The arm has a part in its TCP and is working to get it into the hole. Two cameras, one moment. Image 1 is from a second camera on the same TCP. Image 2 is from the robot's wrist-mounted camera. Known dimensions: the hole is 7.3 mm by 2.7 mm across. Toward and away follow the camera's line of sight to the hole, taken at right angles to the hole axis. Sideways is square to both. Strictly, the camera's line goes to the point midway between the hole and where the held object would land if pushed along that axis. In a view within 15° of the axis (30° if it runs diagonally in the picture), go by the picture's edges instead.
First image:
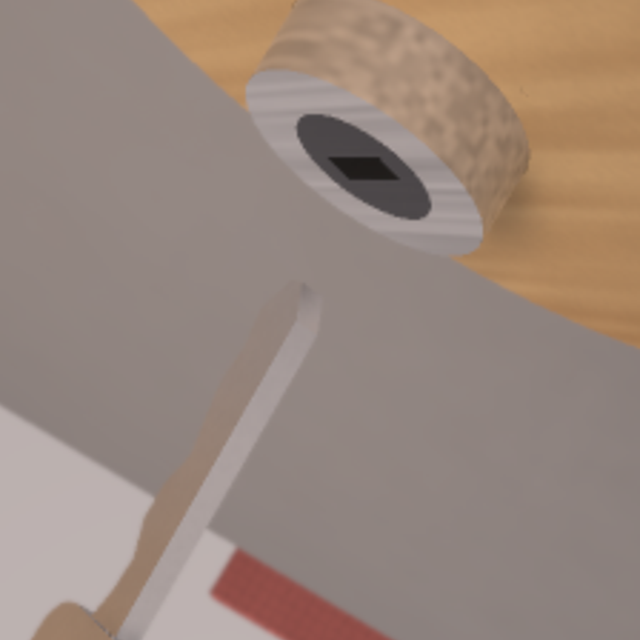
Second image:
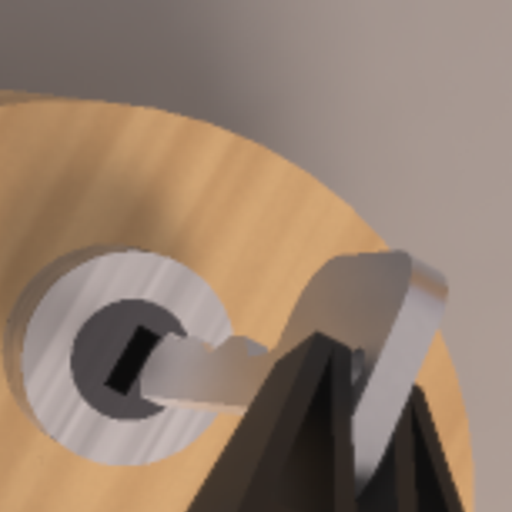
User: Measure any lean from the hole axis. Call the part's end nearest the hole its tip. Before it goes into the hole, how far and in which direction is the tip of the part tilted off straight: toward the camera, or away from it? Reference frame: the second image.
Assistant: 5.0° away from the camera

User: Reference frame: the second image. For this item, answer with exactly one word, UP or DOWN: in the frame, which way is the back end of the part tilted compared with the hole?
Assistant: UP

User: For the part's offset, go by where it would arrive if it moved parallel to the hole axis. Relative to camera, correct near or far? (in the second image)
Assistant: Far

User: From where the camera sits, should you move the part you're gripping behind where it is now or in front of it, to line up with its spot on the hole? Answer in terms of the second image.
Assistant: Behind
